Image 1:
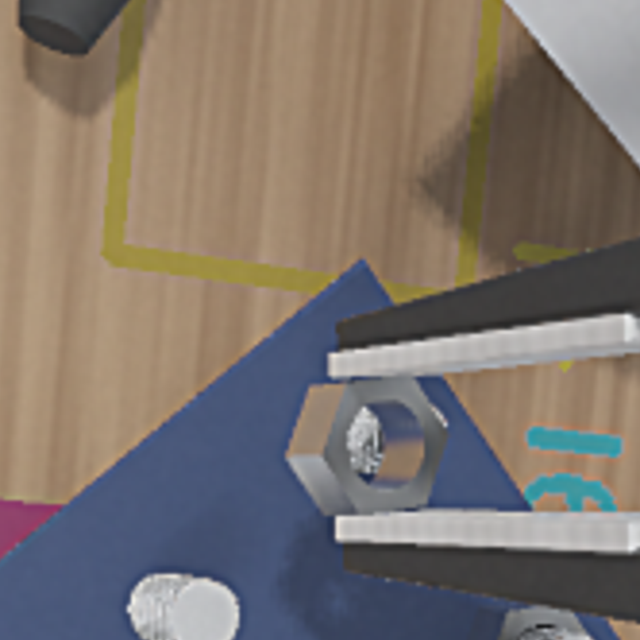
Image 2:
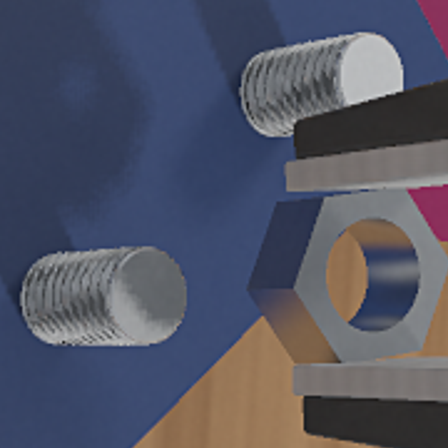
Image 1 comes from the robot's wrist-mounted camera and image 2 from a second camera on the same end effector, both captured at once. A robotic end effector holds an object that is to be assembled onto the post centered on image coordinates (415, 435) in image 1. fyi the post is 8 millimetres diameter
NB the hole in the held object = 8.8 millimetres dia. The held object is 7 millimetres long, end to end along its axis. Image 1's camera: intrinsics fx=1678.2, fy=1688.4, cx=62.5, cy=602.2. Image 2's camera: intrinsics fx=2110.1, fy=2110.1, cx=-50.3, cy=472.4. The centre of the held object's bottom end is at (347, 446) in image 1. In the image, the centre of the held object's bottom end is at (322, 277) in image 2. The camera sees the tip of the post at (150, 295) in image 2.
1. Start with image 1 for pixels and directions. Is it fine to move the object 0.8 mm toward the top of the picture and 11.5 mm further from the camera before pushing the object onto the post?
No. Swing the object's tail end 7° nearer to the camera, pivoting on its leading end. Then make that move, and push it straight on.
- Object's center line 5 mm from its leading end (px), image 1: (376, 445)
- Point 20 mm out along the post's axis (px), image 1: (517, 429)
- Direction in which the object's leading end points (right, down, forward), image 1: [-0.40, -0.06, 0.92]
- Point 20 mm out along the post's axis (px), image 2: (320, 288)
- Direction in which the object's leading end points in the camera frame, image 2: [-0.42, -0.06, 0.91]
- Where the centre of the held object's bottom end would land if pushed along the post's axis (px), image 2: (261, 280)
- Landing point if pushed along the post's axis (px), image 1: (315, 448)
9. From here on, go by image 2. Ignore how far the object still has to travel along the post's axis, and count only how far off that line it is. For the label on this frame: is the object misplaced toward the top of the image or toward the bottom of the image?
Top
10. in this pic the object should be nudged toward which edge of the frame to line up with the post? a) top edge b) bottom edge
b
